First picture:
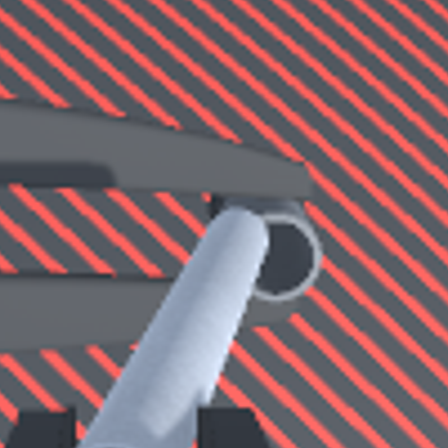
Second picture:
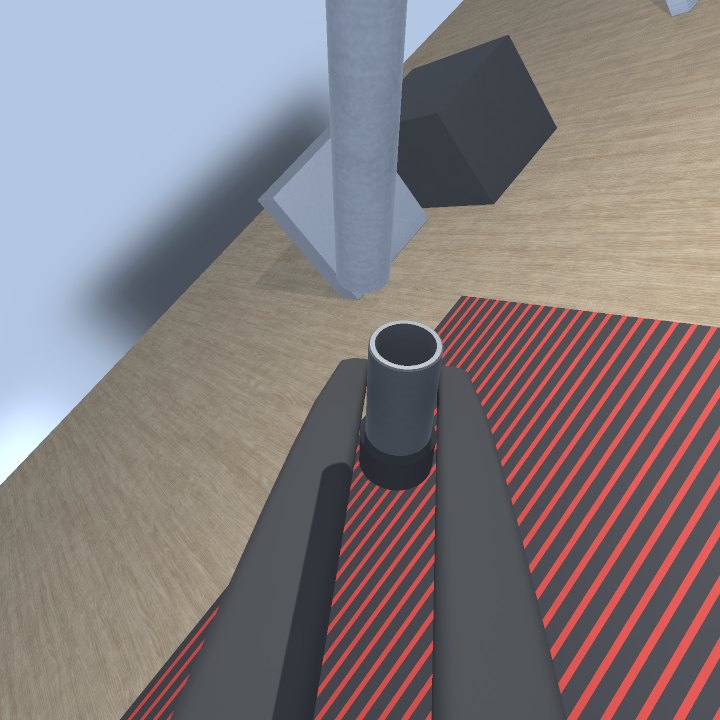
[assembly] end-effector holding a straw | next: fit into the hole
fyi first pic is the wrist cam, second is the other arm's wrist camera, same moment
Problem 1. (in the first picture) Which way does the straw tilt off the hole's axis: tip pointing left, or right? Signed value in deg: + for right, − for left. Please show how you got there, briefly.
Tip at x=237, y=239
50 mm back along its center line: x=196, y=325
If it were straight, that would be at x=267, y=329
The difference has a component of 70.7 px left
At about 7.6 px/mm, that's 70.7 / 7.6 = 9.3 mm
Its tail end leans asin(9.3 / 50) = 11° that way, so its tip points right
Final answer: 11
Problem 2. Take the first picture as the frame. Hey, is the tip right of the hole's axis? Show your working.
Tip at x=237, y=239, hole at x=276, y=258
Gap along the axis ≈ 27.1 mm
Pushed straight in, it lands at x=225, y=204
Its miss has a component of 53.4 px left
Scale that way ≈ 5.29 px/mm
Offset = 53.4 / 5.29 = 10.1 mm
Final answer: no
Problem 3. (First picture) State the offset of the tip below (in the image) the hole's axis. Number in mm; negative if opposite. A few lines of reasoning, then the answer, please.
Tip at x=237, y=239, hole at x=276, y=258
Gap along the axis ≈ 27.1 mm
Pushed straight in, it lands at x=225, y=204
Its miss has a component of 51.3 px up in the image
Scale that way ≈ 5.17 px/mm
Offset = 51.3 / 5.17 = 9.9 mm
Final answer: -9.9
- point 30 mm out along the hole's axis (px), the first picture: x=295, y=302
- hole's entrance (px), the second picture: x=405, y=344
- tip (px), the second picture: x=363, y=273
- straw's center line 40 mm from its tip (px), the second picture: x=365, y=78
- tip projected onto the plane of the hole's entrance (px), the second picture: x=360, y=372
